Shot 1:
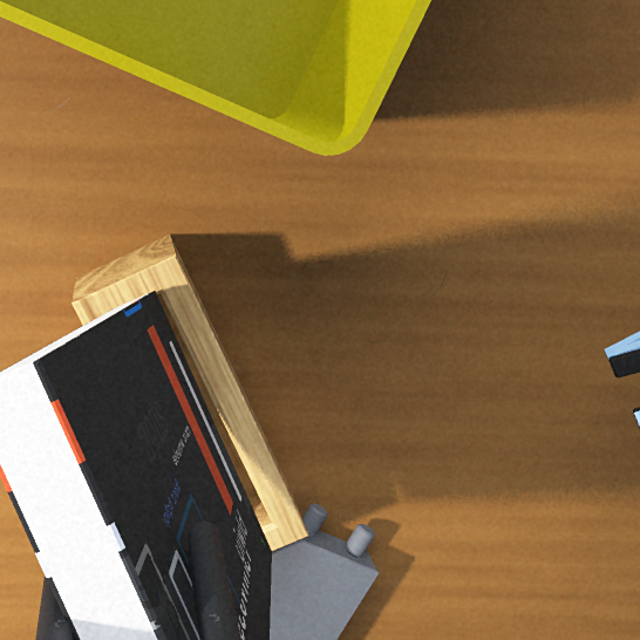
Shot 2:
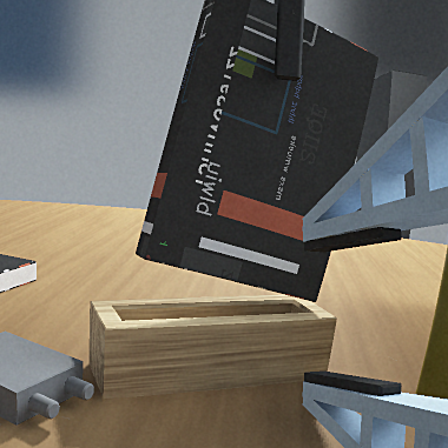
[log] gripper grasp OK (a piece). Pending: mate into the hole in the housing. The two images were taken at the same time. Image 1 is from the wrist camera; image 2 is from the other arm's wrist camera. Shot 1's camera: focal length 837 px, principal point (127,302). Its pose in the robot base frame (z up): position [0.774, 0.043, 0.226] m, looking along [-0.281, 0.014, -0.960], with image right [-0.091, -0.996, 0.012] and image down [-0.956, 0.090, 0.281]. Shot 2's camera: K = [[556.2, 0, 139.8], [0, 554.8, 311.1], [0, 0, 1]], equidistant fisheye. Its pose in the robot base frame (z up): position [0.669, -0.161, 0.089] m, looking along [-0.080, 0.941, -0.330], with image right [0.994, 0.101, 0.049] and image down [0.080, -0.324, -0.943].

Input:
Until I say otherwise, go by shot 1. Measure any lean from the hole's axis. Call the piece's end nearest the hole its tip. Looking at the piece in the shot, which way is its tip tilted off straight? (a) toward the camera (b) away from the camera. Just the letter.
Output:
b
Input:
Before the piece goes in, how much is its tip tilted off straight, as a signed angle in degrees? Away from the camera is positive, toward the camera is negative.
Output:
+12°
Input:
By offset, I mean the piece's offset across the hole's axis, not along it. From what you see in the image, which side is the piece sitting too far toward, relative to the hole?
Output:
The left
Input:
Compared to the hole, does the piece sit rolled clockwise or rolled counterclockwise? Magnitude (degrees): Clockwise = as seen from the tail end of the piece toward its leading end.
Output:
0°
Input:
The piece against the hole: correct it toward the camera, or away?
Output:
away
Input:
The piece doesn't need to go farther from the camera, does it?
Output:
Yes, it does.
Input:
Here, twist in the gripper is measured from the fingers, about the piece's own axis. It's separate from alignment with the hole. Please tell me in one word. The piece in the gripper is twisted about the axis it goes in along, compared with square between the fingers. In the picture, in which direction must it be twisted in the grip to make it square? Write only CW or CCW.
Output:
CW
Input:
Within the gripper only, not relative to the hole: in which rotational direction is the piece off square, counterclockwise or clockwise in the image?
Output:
Counterclockwise
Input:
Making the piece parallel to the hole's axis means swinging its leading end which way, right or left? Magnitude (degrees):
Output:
left, 9°
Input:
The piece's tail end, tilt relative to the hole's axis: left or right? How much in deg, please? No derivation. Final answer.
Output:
left, 9°
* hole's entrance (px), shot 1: (195,425)
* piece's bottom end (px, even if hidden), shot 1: (192,429)
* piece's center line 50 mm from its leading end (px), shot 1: (164,495)
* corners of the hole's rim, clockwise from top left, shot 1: (112,317), (160,294), (272,525), (227,544)
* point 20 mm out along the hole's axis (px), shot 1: (203,460)
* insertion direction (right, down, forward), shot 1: [-0.01, -0.28, 0.96]
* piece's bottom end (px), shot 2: (230,279)
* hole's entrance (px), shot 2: (216,308)
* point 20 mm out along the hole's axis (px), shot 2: (221,255)
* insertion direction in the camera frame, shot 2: [-0.05, 0.94, 0.33]
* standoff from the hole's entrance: 11.1 mm
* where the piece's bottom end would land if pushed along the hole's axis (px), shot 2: (227,308)
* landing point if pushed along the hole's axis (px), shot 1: (188,411)
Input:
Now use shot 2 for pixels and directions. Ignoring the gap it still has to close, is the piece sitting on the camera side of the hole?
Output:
No
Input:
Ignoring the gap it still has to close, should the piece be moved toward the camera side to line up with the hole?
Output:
Yes
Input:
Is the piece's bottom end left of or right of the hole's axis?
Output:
right
